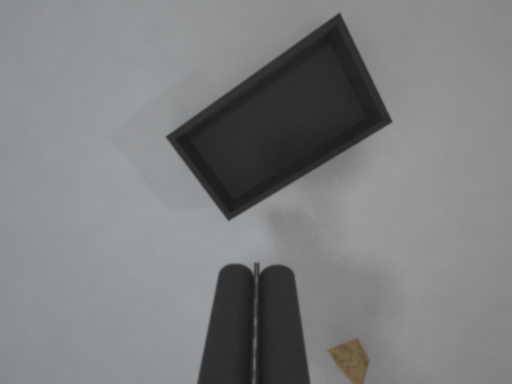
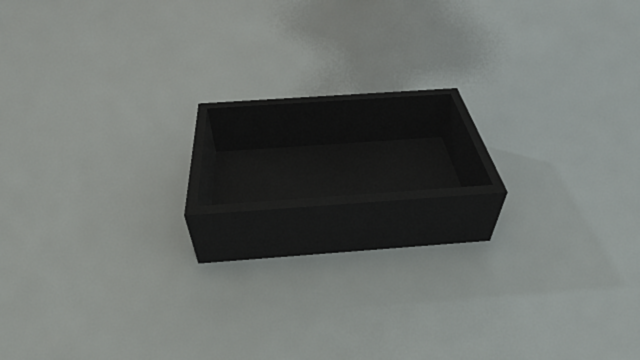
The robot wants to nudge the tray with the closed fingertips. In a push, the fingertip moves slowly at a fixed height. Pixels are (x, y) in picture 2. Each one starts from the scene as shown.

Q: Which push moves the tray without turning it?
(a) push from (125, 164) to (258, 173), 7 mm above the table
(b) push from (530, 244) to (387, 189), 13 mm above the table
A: (a)
